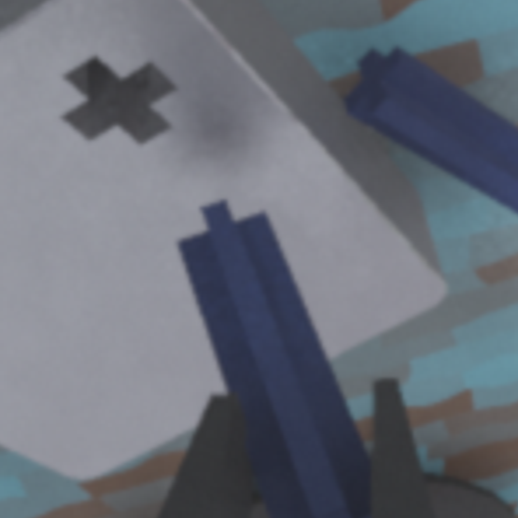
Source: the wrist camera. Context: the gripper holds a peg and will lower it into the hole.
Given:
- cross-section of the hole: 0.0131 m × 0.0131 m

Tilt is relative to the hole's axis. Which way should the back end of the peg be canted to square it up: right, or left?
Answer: It should be canted left.

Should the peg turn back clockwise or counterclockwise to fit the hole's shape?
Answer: counterclockwise

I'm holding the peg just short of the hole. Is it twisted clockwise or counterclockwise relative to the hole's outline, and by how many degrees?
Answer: Clockwise, 23 degrees.

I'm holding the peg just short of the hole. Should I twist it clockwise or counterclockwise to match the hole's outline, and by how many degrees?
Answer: Counterclockwise, 23 degrees.

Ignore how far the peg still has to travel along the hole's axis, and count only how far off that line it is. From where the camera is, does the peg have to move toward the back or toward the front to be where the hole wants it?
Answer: front

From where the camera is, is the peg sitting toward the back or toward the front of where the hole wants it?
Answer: back

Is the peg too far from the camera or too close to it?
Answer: Too far from the camera, by 14.5 mm.

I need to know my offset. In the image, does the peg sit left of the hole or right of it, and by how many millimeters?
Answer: Right of it, 10.6 mm

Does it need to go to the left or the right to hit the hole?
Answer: left

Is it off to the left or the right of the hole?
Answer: right
